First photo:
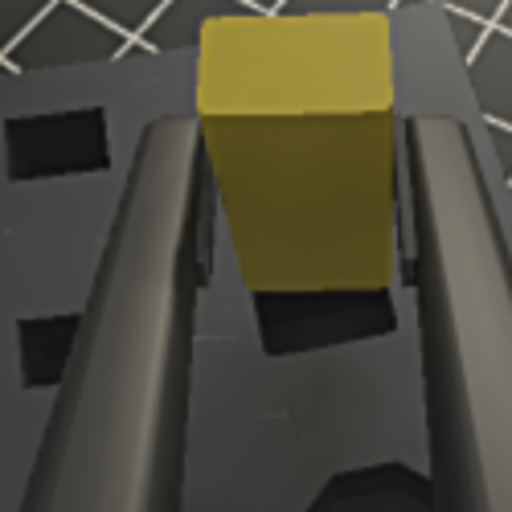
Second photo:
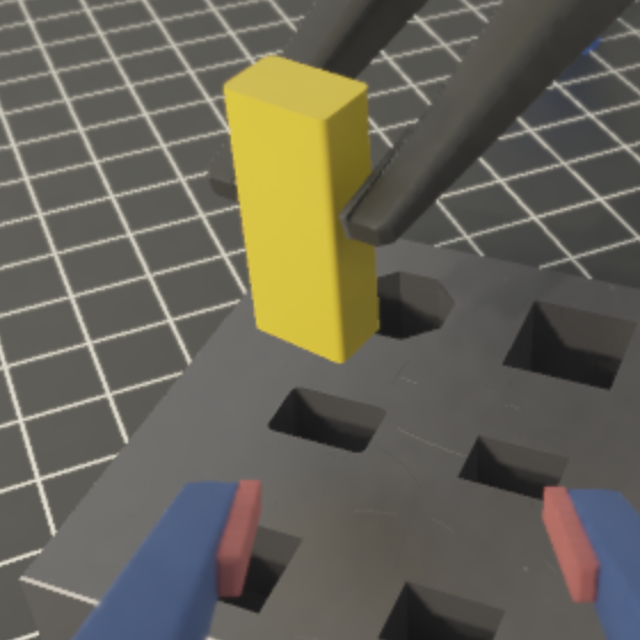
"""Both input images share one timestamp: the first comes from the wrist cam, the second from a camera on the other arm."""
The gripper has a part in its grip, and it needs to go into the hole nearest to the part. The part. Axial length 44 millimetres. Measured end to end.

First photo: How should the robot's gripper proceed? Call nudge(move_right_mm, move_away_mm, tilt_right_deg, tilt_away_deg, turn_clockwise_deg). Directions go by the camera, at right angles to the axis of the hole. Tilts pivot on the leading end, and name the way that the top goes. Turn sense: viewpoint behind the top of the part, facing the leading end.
nudge(0.0, -0.1, 0, 0, -12)
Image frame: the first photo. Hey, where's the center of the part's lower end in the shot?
(317, 249)
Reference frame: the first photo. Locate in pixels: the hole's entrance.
(323, 308)
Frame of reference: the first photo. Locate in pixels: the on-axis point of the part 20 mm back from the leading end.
(308, 177)
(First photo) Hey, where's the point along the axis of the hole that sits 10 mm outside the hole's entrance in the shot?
(321, 282)
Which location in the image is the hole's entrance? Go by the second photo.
(327, 419)
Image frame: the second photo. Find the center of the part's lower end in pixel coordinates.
(317, 326)
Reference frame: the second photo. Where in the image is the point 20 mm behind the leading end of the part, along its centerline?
(308, 226)
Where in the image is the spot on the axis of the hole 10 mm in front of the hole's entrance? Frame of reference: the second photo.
(323, 376)
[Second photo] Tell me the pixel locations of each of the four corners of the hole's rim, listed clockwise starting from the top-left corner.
(294, 385), (389, 409), (362, 454), (264, 428)
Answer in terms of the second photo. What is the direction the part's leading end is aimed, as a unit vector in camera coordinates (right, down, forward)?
[0.03, 0.73, 0.68]
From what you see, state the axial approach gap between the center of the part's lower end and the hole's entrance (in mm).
21.1 mm
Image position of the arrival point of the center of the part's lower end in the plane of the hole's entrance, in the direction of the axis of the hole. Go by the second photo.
(326, 419)
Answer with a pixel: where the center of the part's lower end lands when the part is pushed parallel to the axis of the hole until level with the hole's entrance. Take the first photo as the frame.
(324, 307)
